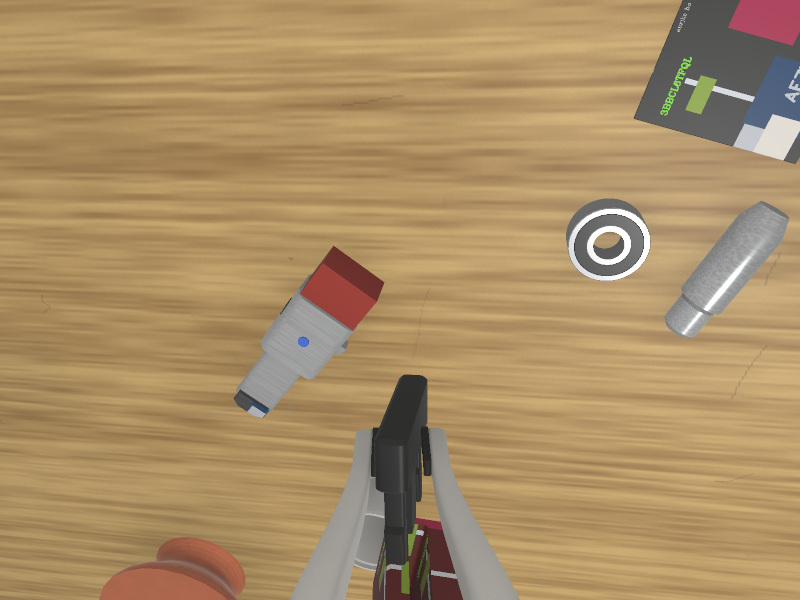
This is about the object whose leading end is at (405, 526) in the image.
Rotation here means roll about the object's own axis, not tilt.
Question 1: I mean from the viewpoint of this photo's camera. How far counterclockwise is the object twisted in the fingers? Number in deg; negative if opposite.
-11
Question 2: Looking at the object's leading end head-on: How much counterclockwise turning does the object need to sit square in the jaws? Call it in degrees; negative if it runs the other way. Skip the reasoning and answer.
-11
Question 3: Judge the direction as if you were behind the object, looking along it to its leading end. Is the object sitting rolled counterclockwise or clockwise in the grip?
Clockwise
